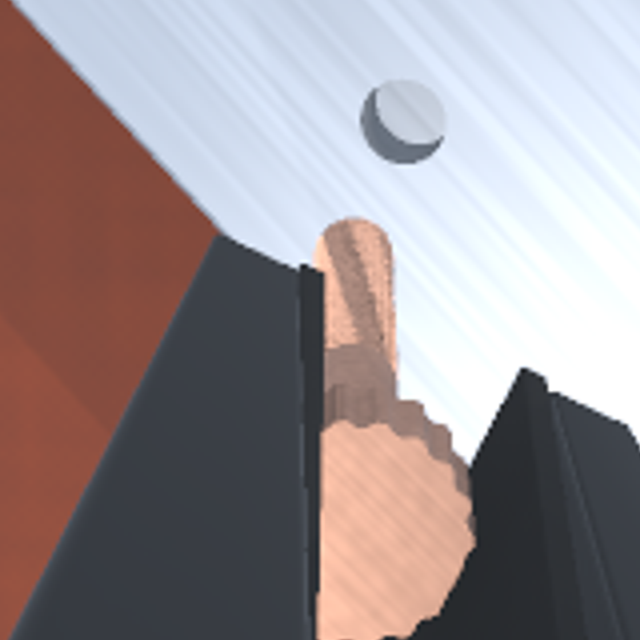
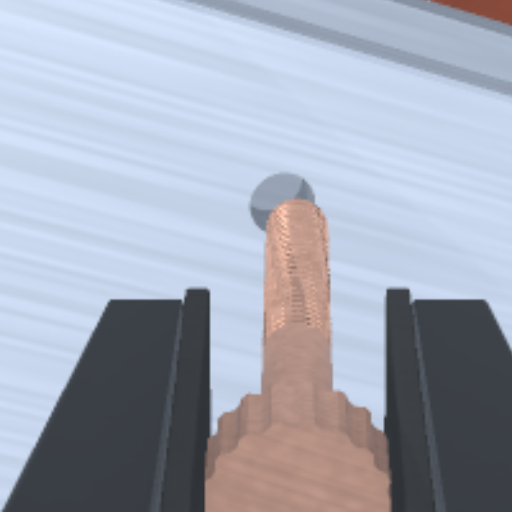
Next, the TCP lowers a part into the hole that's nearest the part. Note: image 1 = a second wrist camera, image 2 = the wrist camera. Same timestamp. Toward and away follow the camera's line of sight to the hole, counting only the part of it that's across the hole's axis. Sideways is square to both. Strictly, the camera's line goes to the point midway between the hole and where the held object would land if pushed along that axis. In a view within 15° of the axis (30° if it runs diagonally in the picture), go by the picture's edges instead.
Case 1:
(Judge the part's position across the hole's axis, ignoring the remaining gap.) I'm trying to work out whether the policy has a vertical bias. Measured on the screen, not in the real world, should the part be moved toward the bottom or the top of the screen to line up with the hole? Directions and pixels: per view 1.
Top

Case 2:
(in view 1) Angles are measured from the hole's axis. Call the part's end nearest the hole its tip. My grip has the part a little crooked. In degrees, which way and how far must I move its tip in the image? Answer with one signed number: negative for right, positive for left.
-11°

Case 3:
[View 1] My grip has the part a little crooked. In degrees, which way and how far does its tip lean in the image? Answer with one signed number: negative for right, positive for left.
11°

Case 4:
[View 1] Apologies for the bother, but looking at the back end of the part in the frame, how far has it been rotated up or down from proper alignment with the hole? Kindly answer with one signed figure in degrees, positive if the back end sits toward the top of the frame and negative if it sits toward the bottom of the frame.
-4°

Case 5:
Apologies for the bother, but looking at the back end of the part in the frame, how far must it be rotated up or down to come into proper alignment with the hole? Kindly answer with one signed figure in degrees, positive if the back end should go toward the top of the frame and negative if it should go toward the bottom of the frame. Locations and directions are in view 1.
+4°

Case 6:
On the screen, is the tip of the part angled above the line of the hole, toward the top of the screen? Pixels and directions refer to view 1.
Yes
